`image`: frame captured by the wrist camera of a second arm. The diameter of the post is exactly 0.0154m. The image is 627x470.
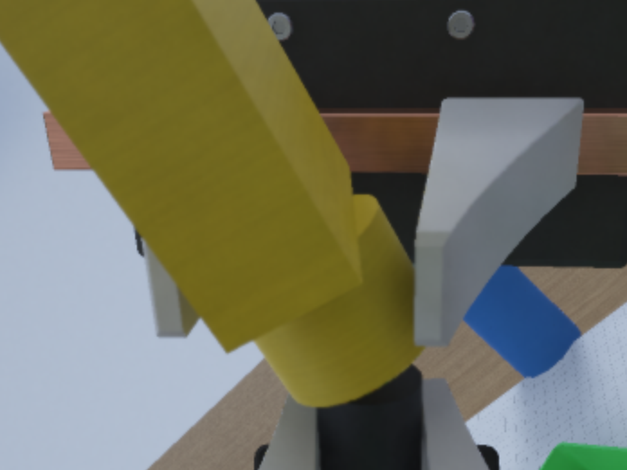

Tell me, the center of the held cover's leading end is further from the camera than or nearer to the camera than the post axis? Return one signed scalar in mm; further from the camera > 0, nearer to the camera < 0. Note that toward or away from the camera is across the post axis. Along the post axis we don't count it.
-4.5

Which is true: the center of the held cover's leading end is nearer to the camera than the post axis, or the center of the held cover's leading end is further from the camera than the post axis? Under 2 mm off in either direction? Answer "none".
nearer

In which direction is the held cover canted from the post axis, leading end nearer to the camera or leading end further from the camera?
further

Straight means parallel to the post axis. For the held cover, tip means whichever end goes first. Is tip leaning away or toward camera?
away

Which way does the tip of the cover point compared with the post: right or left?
Right
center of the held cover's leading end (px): (363,351)
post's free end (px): (369,378)
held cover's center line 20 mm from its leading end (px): (286,227)
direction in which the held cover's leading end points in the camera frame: [0.48, 0.75, 0.46]
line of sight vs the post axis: 61.8 degrees
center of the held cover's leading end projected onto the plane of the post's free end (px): (364,393)
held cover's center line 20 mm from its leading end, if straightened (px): (360,205)
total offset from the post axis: 4.6 mm
